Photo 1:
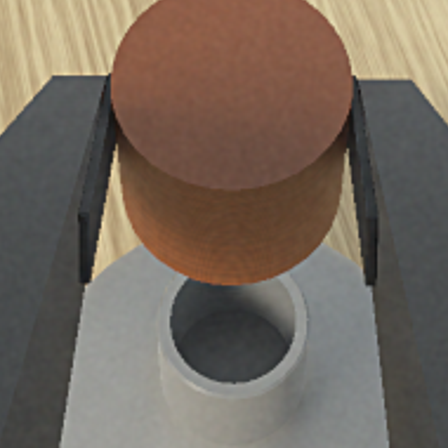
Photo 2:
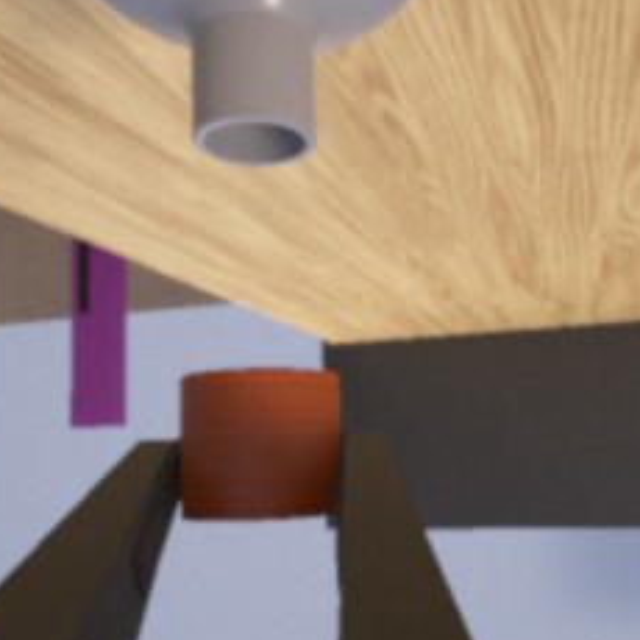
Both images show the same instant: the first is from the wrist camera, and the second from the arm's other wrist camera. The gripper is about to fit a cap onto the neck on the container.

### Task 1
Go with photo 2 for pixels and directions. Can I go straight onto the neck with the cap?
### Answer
Yes. It's lined up and straight, so push it straight on.
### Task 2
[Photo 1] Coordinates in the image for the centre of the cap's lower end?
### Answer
(231, 180)
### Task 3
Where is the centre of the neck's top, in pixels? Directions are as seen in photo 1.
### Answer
(233, 319)
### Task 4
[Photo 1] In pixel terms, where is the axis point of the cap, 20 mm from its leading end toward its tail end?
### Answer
(231, 86)
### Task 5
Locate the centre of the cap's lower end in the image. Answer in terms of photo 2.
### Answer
(260, 376)
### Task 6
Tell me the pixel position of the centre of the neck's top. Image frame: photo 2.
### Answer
(255, 144)
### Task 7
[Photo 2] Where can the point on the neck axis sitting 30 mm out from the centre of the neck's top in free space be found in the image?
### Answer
(258, 325)
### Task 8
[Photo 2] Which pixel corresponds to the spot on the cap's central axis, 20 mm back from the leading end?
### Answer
(262, 504)
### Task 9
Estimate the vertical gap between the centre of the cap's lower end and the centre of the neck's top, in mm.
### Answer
38 mm
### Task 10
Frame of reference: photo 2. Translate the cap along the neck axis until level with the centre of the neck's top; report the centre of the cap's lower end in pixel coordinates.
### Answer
(255, 143)
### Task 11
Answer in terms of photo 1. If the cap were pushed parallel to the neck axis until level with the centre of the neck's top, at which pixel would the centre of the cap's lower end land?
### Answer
(231, 321)
